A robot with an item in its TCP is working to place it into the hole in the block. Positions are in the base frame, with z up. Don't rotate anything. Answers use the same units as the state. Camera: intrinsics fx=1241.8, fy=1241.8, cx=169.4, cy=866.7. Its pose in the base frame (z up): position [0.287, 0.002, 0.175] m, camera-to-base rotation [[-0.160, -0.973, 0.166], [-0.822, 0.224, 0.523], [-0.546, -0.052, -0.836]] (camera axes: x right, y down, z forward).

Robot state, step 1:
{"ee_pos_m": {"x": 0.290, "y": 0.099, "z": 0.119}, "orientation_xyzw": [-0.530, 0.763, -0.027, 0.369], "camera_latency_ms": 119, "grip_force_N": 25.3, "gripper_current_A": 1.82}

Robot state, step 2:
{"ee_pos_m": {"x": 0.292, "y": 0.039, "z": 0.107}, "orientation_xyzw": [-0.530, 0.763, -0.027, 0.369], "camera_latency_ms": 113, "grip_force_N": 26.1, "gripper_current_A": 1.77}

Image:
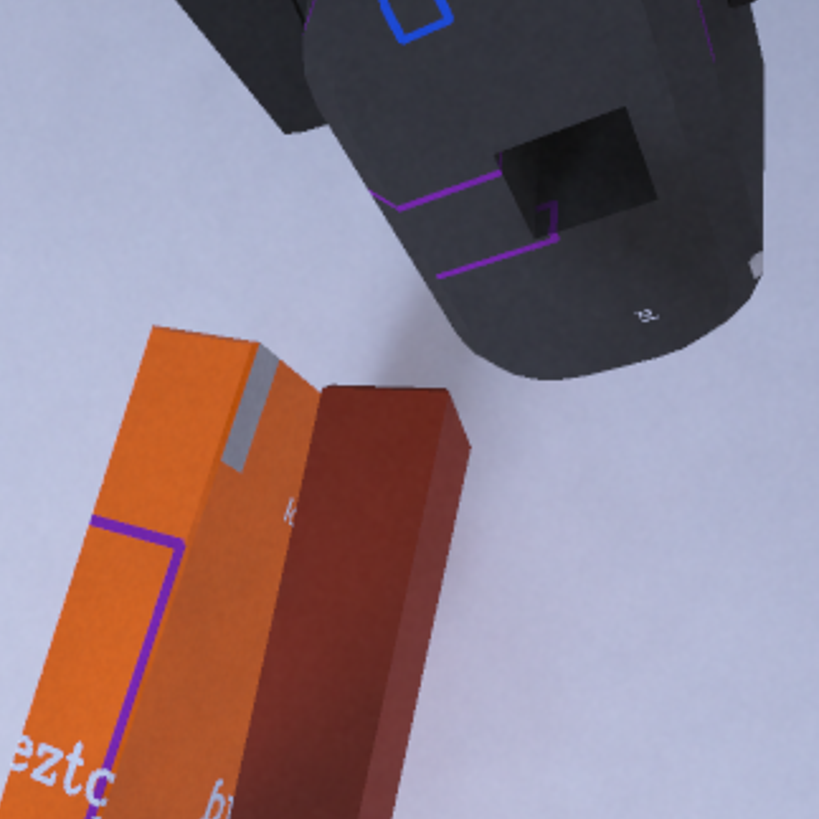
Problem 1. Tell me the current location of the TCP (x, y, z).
{"x": 0.292, "y": 0.039, "z": 0.107}

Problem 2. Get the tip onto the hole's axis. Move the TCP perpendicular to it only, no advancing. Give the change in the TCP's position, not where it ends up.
{"x": -0.003, "y": -0.008, "z": -0.006}

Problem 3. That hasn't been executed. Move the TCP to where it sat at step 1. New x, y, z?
{"x": 0.290, "y": 0.099, "z": 0.119}
